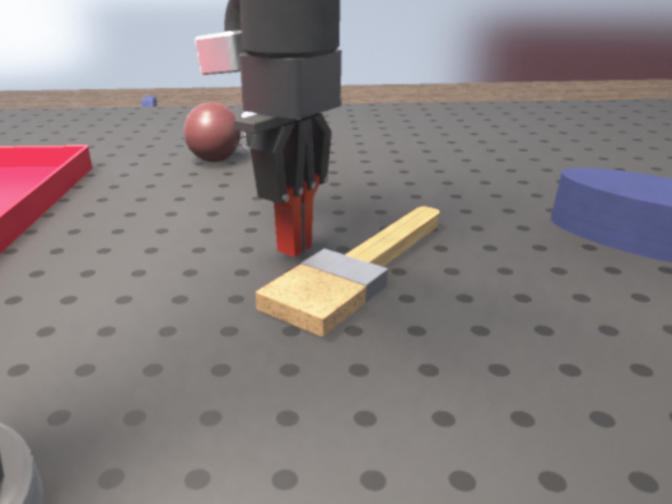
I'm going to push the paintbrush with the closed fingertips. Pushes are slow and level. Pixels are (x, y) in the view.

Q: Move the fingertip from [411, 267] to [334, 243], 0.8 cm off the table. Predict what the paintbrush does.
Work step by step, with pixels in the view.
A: In the view, it goes mostly left.
The center of mass is at [355, 267].
The push's line passes above the center of mass.
Pushing left, above the center of mass, turns it counterclockwise.
Answer: It slides, and turns counterclockwise by about 35° (seen from above).
